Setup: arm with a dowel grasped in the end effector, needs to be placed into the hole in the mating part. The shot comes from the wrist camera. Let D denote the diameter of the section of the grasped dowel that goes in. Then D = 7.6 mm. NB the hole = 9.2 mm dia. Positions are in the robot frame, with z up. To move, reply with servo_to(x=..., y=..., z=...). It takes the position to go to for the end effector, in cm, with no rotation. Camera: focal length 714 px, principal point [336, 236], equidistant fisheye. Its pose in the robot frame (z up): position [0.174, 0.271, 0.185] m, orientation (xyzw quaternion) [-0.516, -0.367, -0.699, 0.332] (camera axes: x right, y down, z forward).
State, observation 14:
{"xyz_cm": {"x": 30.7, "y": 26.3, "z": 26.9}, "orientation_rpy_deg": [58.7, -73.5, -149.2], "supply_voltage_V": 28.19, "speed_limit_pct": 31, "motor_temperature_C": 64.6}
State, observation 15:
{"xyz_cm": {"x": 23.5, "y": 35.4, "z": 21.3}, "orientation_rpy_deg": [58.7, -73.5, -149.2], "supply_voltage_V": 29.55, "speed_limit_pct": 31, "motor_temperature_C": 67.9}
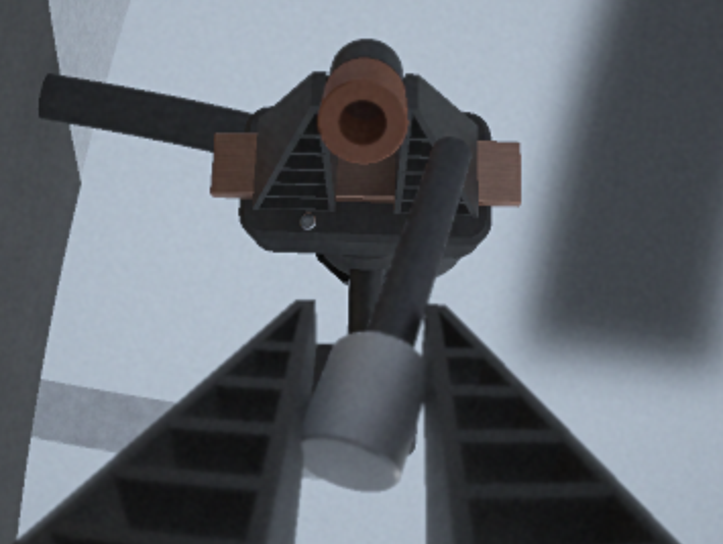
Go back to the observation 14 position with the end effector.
servo_to(x=30.7, y=26.3, z=26.9)
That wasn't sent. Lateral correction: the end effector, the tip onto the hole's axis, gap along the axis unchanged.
servo_to(x=23.5, y=35.7, z=19.5)
